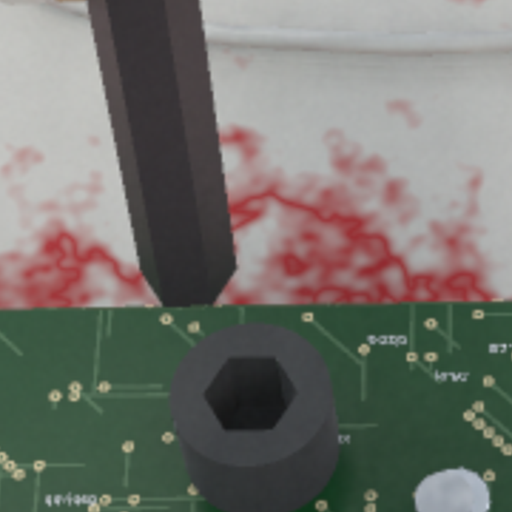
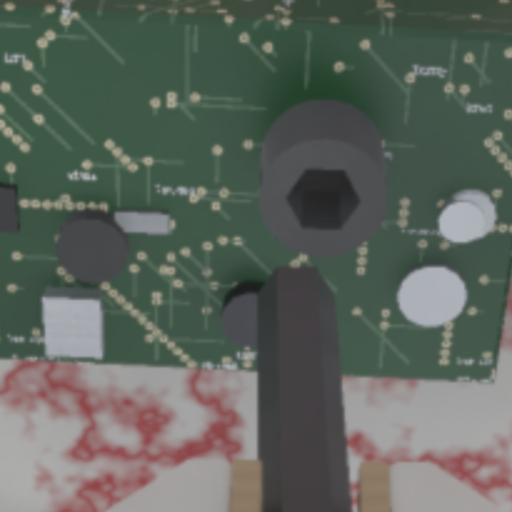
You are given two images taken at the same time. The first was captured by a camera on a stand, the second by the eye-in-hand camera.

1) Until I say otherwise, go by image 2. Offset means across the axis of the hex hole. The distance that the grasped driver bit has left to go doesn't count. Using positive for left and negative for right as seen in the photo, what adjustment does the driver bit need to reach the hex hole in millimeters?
-2.6 mm

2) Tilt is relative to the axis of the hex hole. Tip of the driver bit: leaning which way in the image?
Left

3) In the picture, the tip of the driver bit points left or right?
left
